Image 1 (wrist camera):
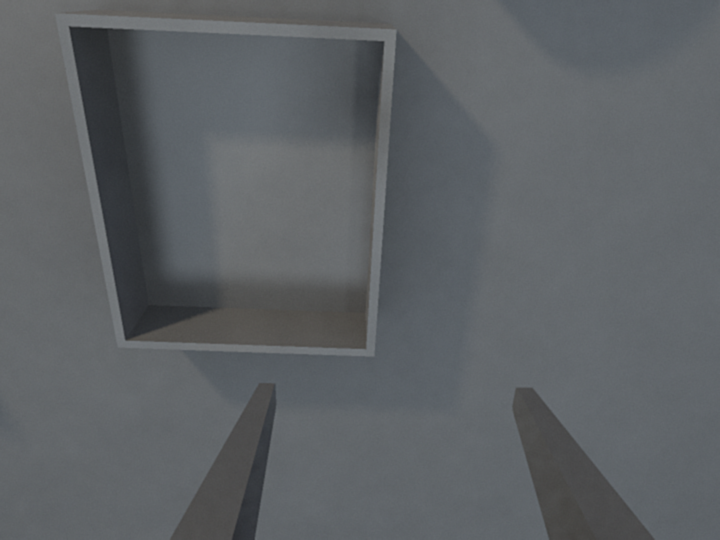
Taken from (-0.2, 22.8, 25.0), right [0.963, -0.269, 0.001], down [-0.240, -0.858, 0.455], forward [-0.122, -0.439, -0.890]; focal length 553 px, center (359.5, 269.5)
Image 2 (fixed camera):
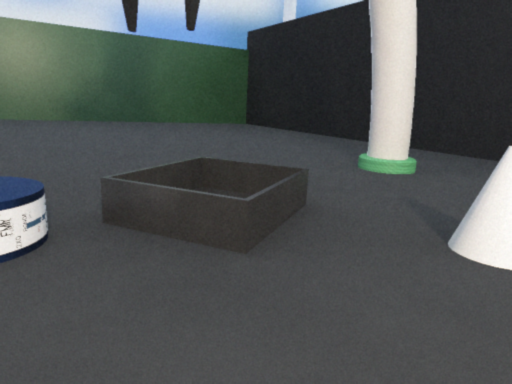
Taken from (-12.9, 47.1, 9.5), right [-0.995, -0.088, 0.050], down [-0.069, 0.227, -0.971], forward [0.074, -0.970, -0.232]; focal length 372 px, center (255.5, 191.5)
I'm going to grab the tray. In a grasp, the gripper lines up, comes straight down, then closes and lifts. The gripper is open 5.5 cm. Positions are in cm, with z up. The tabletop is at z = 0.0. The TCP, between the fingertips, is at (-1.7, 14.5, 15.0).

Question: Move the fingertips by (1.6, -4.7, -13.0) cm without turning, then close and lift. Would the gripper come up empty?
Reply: Yes
